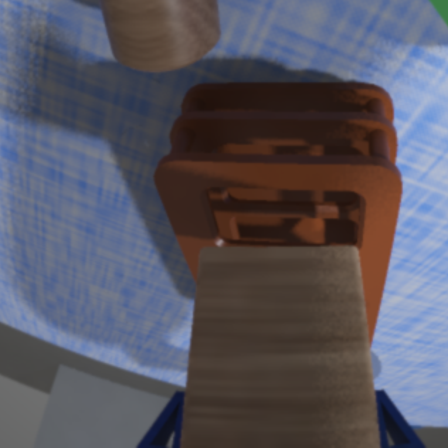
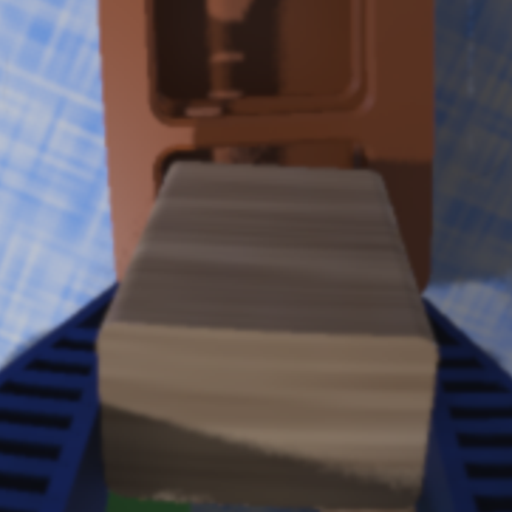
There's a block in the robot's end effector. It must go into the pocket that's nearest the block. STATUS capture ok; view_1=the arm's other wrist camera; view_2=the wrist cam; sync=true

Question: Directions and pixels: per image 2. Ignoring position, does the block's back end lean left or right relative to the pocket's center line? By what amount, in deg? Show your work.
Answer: Tip at (273, 229)
50 mm back along its center line: (267, 367)
If it were straight, that would be at (311, 366)
The difference has a component of 42.9 px left
At about 8.09 px/mm, that's 42.9 / 8.09 = 5.3 mm
Its back end leans asin(5.3 / 50) = 6° that way, so its tip points right
Answer: left, 6 degrees
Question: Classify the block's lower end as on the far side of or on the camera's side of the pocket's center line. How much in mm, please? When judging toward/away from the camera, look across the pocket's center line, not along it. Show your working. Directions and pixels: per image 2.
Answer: Image 2: tip at (273, 229), pocket at (266, 213)
Image 1: tip at (279, 272), pocket at (284, 224)
Let g be the gap along the axis, d the offset away from image 2's camera, and s the offset to the right in image 2
s ≈ 0.3 mm
In image 2 it looks 3.1 mm out along the axis: 0.34 g + 0.94 d = 3.1
In image 1 it looks 12.1 mm out along the axis: 0.81 g - 0.55 d + 0.21 s = 12.1
Solving: g = 13.7 mm, d = -1.7 mm
Answer: camera's side, 1.7 mm
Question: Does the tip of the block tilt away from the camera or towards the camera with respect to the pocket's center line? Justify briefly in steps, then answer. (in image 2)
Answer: If it were straight, the block would be seen about 21° from end-on
It's seen about 20° from end-on
Its back end leans 21 - 20 = 1° towards the camera, so its tip points away from the camera
Answer: away
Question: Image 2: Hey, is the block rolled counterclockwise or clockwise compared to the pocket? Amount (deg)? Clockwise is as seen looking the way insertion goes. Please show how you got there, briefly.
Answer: Across its tip, its midline runs from (167, 223) to (378, 234)
Matched to the pocket, that would run from (168, 231) to (379, 227)
So it's rolled about 4° clockwise
Answer: clockwise, 4 degrees
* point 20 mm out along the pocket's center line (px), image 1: (275, 291)
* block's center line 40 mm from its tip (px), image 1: (280, 432)
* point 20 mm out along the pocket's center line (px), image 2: (277, 251)
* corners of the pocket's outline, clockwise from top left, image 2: (159, 152), (368, 142), (368, 268), (167, 280)
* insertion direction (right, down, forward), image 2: [-0.15, -0.17, 0.97]
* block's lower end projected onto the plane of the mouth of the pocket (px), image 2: (266, 204)
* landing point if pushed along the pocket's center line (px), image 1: (284, 227)
